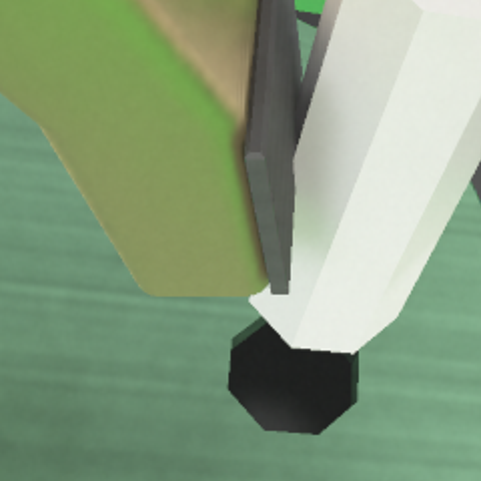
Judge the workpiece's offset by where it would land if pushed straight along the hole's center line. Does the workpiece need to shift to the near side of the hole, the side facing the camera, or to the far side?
far

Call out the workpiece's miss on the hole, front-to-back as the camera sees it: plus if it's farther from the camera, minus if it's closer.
-1 mm

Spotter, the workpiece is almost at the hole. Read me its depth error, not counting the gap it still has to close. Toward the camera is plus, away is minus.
+1 mm
